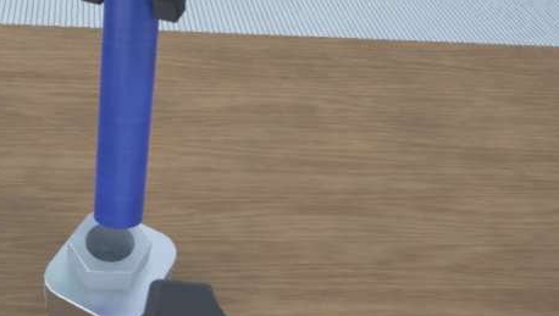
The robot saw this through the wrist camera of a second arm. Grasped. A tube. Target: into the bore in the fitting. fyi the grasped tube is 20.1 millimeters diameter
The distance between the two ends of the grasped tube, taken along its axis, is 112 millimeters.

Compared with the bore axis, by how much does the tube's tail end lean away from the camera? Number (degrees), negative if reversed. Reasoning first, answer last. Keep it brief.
Tip at (118, 217)
50 mm back along its center line: (125, 98)
If it were straight, that would be at (128, 124)
The difference has a component of 33.3 px away from the camera
At about 1.77 px/mm, that's 33.3 / 1.77 = 18.8 mm
Its tail end leans asin(18.8 / 50) = 22° that way, so its tip points towards the camera
=> 22
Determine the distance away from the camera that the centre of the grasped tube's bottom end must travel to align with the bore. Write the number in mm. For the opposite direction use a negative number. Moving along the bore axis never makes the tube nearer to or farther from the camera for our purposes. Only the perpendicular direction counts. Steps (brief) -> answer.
Tip at (118, 217), bore at (110, 241)
Gap along the axis ≈ 9.6 mm
Pushed straight in, it lands at (116, 231)
Its miss has a component of 10.5 px away from the camera
Scale that way ≈ 1.9 px/mm
Offset = 10.5 / 1.9 = 5.5 mm
=> -5.5
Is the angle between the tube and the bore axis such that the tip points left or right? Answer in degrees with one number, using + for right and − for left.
2
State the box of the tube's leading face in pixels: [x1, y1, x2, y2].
[93, 206, 142, 229]
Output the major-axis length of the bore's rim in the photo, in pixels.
50
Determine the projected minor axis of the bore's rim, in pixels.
39
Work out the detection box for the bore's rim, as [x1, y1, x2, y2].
[85, 222, 134, 262]
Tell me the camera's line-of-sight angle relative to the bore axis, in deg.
38
